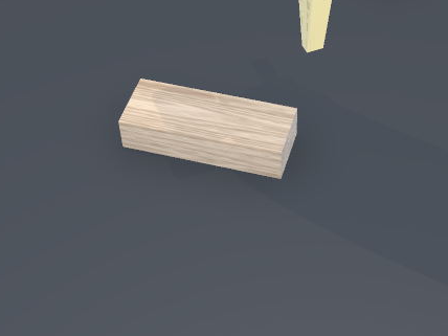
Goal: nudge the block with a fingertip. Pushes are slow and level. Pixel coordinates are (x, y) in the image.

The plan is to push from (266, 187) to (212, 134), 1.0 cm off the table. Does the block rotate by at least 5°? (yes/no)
yes
